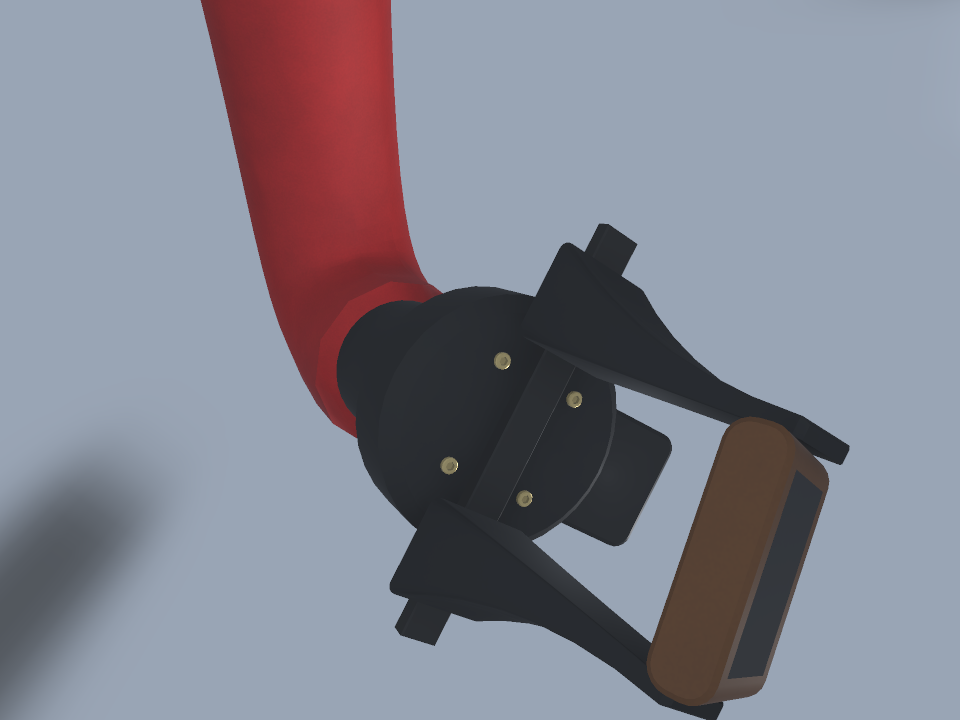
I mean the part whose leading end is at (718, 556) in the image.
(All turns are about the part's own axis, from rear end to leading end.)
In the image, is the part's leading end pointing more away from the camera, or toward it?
Toward
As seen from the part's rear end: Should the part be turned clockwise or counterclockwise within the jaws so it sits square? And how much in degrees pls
Counterclockwise, 8 deg
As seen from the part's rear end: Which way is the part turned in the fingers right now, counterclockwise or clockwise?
Clockwise
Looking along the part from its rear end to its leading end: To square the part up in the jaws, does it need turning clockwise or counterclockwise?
Counterclockwise
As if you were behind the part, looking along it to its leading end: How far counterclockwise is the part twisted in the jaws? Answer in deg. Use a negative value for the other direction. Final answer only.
-8
